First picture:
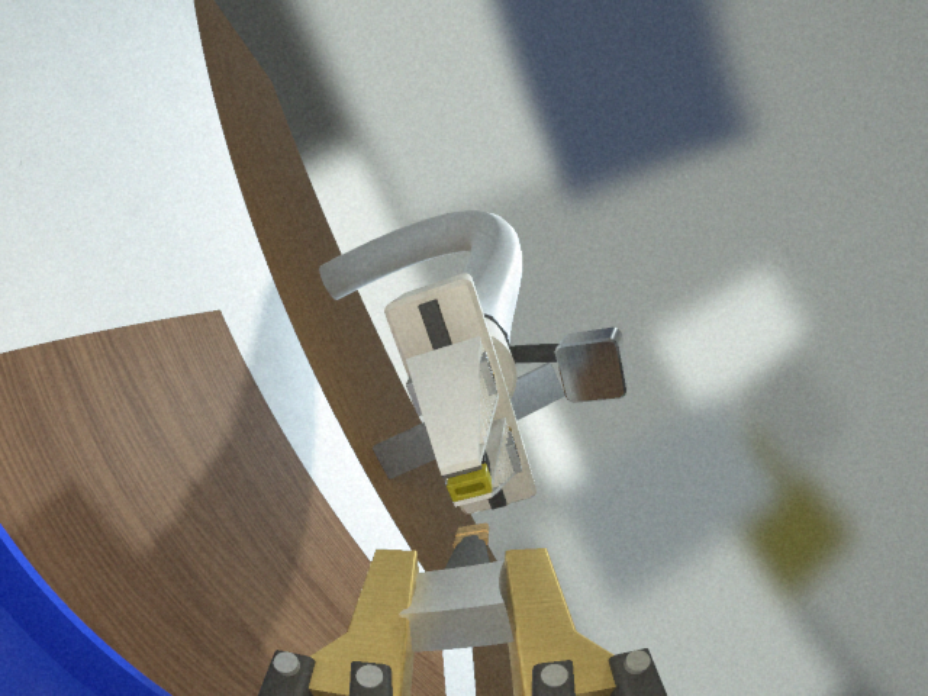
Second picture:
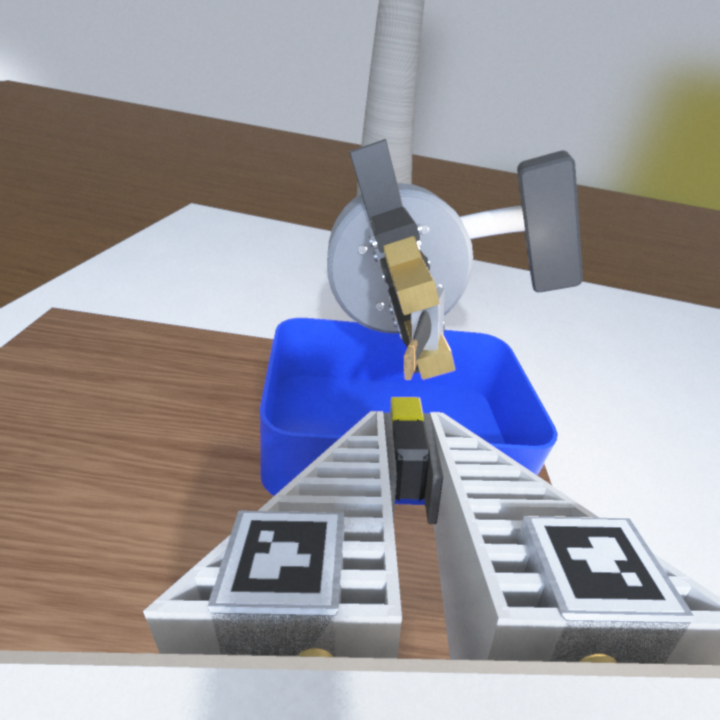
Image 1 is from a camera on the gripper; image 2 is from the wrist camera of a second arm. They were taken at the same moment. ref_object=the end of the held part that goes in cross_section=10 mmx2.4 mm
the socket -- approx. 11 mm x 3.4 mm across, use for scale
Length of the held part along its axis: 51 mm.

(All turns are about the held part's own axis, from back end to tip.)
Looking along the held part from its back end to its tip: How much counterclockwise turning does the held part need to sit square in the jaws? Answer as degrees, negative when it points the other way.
-13
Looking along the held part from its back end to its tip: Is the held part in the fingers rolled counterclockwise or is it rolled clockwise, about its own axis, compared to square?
counterclockwise
